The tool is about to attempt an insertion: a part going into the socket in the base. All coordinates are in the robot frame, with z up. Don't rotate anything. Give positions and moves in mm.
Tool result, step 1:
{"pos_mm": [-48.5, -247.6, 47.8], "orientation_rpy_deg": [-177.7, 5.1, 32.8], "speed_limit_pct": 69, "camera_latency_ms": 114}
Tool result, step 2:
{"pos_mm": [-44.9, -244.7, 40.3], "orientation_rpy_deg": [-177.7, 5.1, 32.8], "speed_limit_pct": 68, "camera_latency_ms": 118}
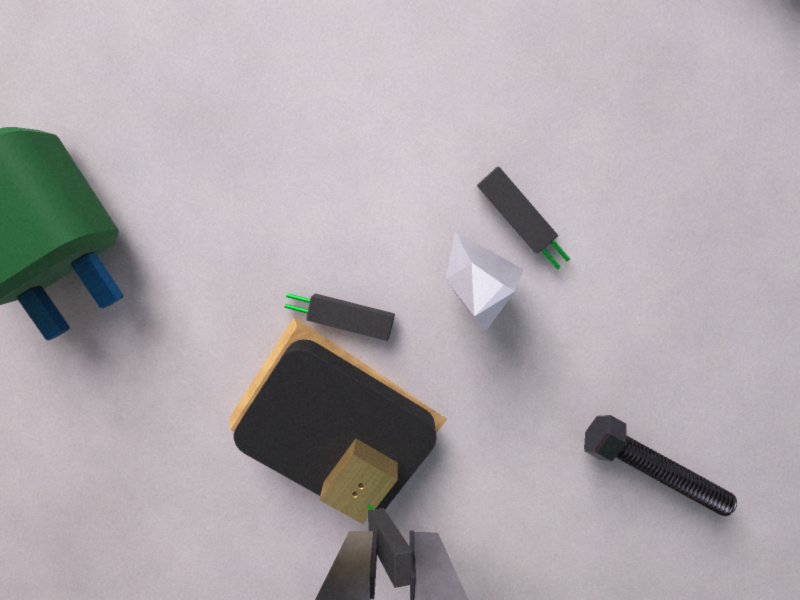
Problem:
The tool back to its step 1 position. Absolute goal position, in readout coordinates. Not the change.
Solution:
[-48.5, -247.6, 47.8]
